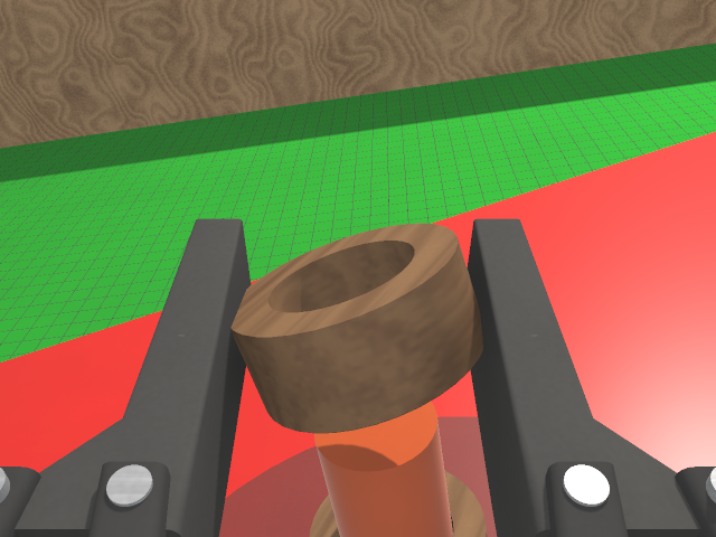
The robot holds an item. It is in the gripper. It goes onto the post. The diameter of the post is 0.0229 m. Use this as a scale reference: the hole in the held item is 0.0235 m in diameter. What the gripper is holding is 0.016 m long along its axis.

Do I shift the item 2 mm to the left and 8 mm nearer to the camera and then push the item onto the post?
No. That move goes the wrong way. Swing the item's rear end 9 deg to the right and 12 deg nearer to the camera, pivoting on its leading end. Shift the item 2 mm to the left and 8 mm further from the camera. Then guide it straight on.
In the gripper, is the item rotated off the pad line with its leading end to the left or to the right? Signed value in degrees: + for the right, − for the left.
19
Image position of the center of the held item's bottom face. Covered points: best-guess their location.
(374, 362)
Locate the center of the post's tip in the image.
(375, 423)
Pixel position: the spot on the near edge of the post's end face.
(383, 469)
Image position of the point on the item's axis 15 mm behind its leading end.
(342, 278)
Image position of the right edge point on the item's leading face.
(483, 324)
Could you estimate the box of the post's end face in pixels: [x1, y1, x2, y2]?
[314, 381, 437, 471]
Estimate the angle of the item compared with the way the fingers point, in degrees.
110 deg
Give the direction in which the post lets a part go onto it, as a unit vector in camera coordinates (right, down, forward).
[0.16, 0.84, 0.52]
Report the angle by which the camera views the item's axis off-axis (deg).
64 deg
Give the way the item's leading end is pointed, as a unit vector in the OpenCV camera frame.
[0.33, 0.89, 0.32]
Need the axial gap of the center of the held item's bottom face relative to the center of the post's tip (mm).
21 mm
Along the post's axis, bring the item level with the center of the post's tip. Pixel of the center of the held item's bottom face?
(391, 454)
